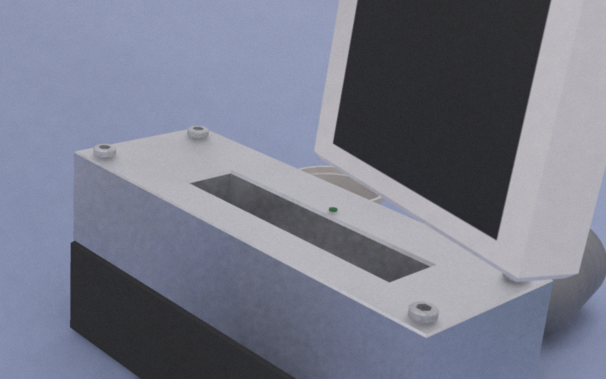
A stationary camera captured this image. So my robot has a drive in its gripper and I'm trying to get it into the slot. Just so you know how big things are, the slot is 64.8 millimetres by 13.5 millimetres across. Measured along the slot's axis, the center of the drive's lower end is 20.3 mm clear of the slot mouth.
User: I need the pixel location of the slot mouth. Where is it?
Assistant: x=301, y=219
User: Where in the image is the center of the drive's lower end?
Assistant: x=429, y=212
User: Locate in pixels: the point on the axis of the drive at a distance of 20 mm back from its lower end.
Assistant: x=450, y=106
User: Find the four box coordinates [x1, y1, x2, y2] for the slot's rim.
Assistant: [187, 170, 431, 280]
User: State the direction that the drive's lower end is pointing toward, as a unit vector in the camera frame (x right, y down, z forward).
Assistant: [-0.16, 0.94, 0.29]
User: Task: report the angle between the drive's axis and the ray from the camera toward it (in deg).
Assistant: 73
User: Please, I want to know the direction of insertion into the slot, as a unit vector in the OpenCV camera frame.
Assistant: [-0.08, 0.93, 0.35]
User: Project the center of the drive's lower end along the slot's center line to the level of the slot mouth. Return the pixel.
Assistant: x=415, y=311
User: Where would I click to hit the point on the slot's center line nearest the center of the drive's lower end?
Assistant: x=308, y=133
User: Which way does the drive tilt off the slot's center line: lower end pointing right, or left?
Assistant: left
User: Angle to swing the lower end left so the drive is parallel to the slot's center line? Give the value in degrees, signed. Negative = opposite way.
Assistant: -4
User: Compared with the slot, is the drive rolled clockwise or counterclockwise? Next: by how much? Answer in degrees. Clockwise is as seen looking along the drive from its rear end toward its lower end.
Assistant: 15° clockwise
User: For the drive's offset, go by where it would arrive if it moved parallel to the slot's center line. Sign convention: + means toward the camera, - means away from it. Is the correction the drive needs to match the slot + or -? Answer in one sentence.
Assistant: The correction is -.
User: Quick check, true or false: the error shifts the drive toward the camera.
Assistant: True
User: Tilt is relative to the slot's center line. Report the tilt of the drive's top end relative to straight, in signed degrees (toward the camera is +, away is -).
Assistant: -4°
